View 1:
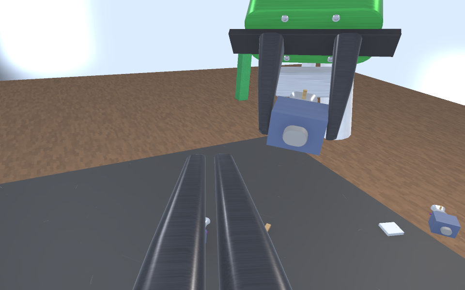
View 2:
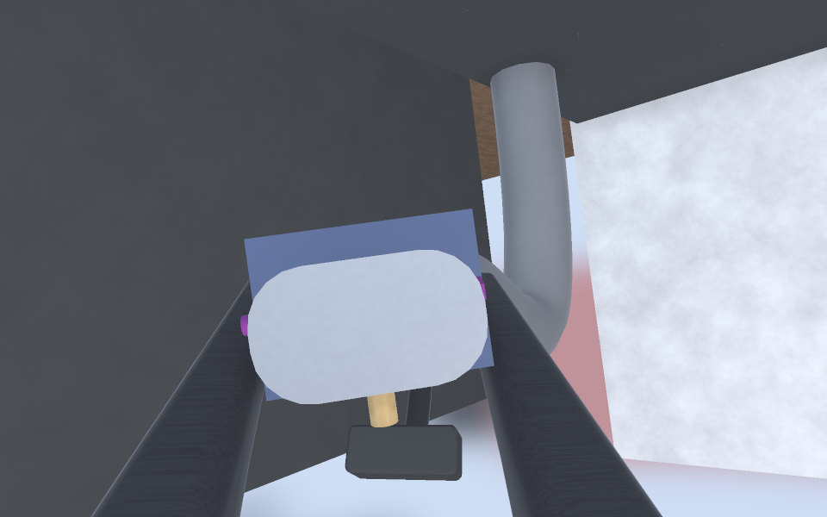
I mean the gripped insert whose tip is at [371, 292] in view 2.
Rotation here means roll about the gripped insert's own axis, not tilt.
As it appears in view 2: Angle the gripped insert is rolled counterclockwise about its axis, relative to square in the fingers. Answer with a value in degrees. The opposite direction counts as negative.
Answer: 7

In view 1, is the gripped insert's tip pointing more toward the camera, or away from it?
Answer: Toward

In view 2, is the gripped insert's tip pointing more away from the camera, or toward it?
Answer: Away
